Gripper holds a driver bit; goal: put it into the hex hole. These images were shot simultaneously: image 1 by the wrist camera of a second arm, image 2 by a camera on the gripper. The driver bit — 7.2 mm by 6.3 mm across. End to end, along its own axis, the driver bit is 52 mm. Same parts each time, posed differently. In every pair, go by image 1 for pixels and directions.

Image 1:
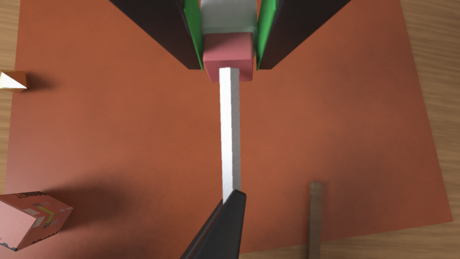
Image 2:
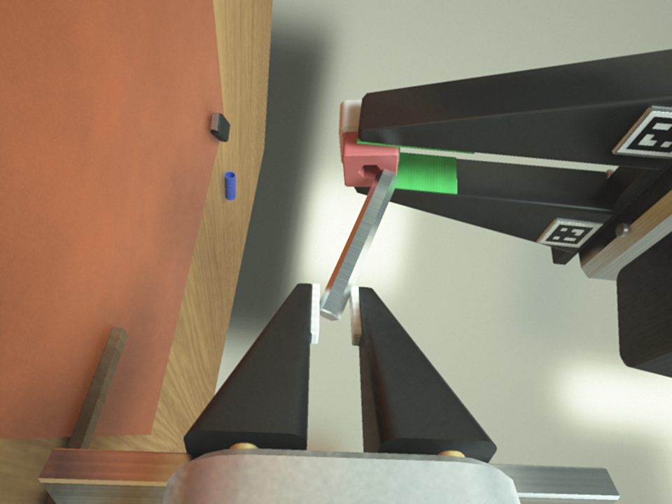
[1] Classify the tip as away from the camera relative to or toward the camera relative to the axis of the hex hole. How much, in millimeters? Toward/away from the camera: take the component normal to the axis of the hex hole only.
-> Toward, 5.9 mm

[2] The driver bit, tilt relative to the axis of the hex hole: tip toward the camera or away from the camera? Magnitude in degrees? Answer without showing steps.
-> Toward, 20.0 degrees

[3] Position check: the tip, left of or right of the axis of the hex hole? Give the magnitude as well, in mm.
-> Left, 0.3 mm

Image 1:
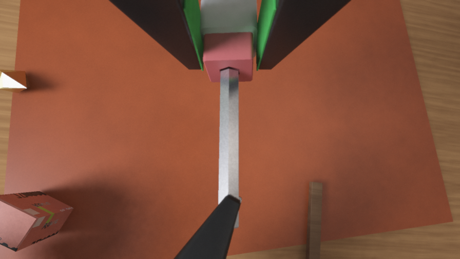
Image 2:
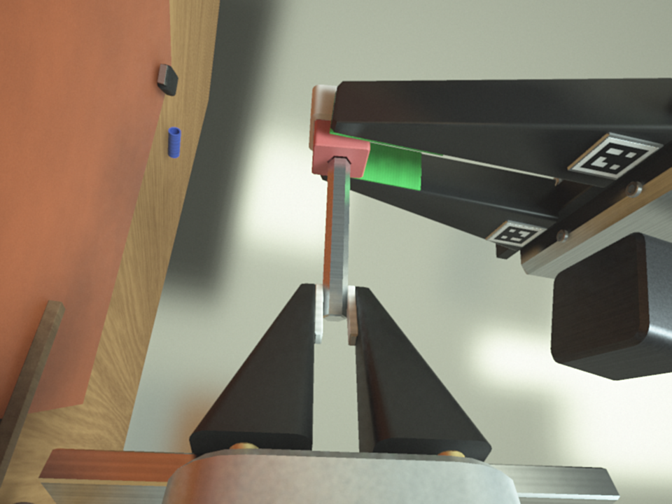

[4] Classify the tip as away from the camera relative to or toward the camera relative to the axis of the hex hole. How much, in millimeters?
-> 0.0 mm

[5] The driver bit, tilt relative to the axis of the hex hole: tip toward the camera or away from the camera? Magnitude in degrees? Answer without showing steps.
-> 0.0 degrees

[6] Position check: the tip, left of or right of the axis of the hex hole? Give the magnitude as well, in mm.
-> 0.0 mm

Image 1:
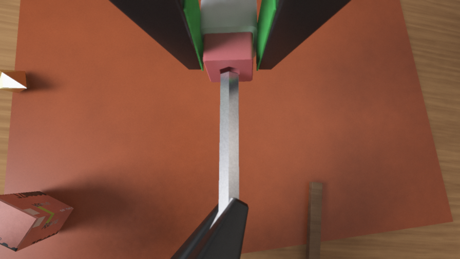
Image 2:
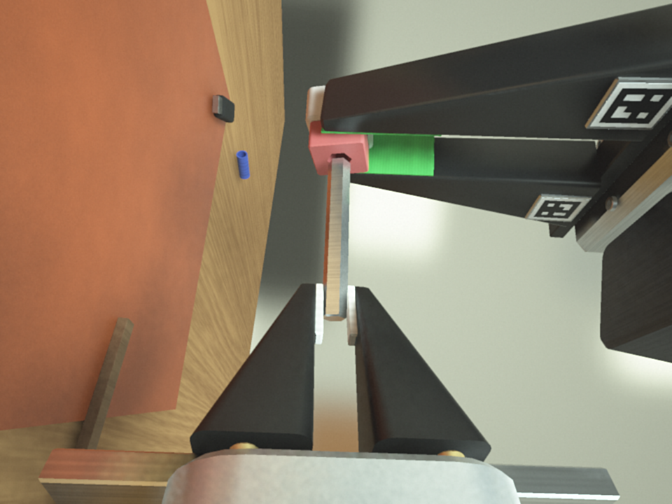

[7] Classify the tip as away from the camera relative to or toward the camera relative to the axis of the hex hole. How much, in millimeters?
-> Away, 0.1 mm

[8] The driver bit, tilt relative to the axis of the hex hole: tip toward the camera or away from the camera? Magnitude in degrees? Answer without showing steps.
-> 0.0 degrees

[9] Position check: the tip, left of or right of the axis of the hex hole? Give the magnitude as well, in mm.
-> 0.0 mm

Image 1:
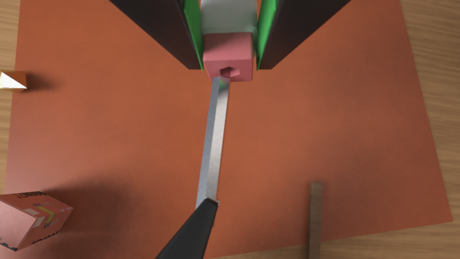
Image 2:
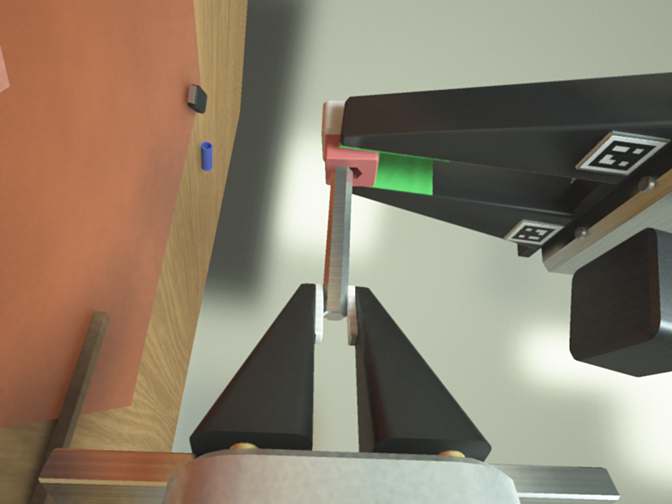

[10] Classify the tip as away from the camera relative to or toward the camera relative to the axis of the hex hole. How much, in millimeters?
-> Away, 3.2 mm

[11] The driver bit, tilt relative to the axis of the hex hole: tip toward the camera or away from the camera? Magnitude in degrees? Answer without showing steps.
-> Toward, 1.7 degrees

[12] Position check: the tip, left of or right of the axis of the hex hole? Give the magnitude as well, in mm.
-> Left, 2.7 mm

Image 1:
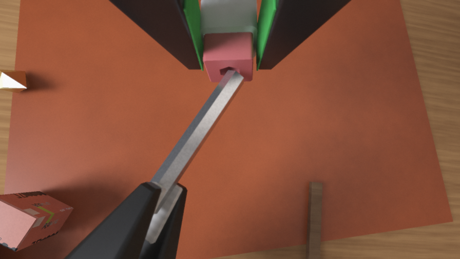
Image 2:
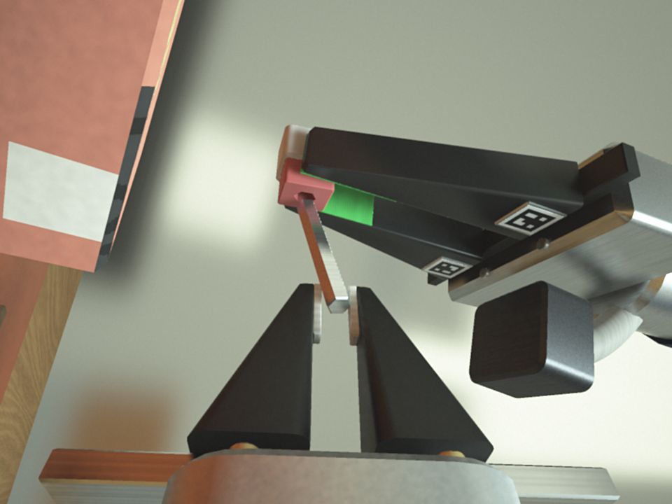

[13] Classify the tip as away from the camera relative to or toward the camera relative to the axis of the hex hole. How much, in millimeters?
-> Toward, 1.2 mm

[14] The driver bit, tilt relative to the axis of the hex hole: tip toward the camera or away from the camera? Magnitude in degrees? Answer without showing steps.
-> Away, 5.8 degrees

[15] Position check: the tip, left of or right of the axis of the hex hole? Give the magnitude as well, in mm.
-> Right, 2.5 mm
